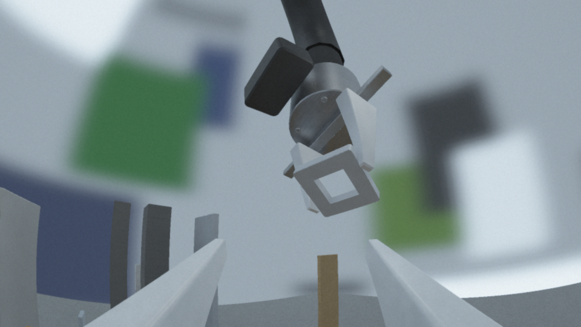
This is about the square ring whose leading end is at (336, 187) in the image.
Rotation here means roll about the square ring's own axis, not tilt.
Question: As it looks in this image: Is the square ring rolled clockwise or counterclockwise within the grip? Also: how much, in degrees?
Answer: 20 degrees clockwise
